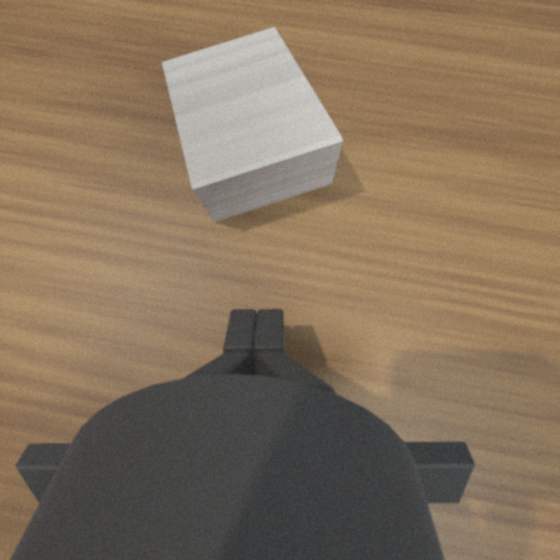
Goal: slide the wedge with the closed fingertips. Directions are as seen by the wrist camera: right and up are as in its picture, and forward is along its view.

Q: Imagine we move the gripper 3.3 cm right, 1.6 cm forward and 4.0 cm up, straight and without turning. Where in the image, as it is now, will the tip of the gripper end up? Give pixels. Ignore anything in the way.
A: (352, 215)

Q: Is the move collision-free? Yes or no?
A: Yes

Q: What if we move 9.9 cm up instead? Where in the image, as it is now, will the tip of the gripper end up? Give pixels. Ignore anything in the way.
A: (258, 22)

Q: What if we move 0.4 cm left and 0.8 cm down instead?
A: (246, 357)

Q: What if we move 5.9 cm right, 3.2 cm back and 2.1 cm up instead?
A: (498, 260)

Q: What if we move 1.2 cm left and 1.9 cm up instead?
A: (220, 271)

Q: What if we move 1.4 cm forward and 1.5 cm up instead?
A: (260, 285)
